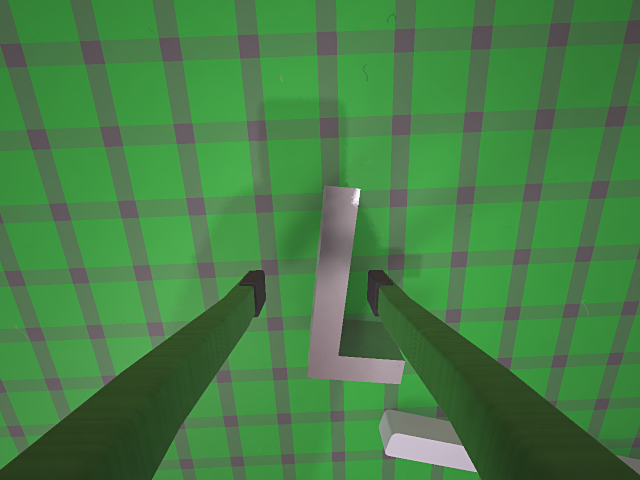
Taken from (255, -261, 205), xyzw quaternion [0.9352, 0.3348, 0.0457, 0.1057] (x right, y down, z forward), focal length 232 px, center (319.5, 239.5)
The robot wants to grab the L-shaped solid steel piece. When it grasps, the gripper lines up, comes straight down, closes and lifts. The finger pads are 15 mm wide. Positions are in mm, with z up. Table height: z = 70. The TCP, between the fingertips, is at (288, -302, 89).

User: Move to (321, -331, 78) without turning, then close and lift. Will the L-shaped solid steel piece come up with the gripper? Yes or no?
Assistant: No

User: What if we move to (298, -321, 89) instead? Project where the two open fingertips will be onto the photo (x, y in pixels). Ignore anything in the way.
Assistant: (258, 321) and (356, 320)
